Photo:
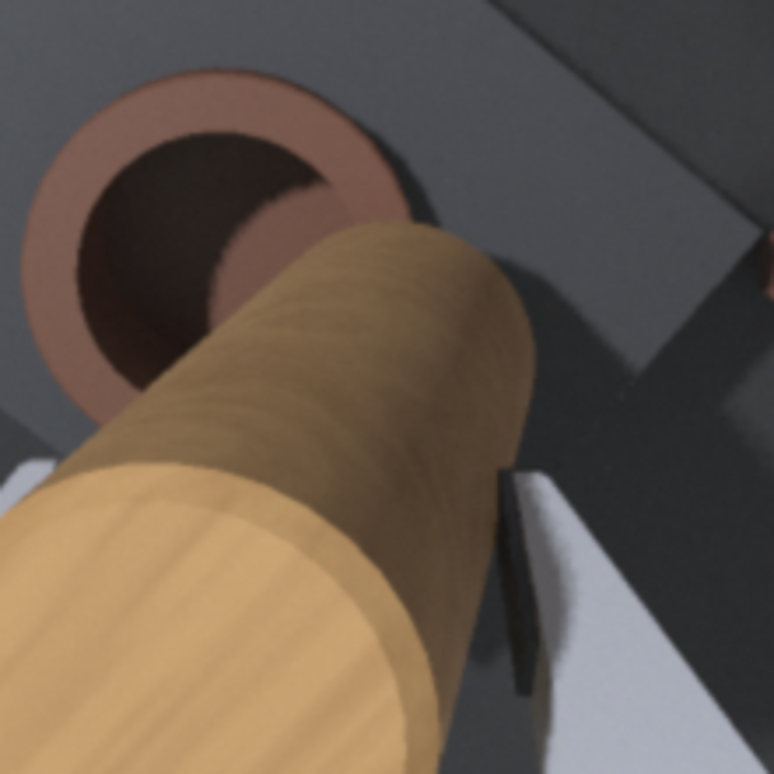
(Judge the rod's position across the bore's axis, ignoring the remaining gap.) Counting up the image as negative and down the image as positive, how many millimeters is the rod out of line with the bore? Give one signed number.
+6.8 mm

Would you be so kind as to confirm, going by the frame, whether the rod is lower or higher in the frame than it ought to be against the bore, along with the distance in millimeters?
Lower, 6.8 mm

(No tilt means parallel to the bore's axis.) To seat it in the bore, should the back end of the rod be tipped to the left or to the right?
right

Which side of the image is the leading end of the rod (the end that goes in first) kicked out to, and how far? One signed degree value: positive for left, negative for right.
-10°

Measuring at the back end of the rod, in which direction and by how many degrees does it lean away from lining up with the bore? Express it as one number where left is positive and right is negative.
+10°

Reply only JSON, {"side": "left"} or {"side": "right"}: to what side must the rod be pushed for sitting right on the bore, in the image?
{"side": "left"}

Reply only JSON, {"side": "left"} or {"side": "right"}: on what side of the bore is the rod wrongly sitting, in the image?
{"side": "right"}

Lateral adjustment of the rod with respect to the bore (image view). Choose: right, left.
Left
